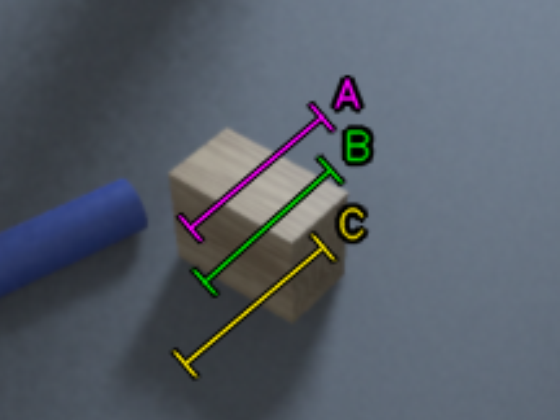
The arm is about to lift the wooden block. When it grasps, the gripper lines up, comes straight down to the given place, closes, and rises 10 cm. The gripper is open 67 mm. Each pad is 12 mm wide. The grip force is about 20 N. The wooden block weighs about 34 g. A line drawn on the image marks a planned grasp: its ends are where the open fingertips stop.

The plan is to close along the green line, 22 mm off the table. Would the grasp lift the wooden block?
Yes.
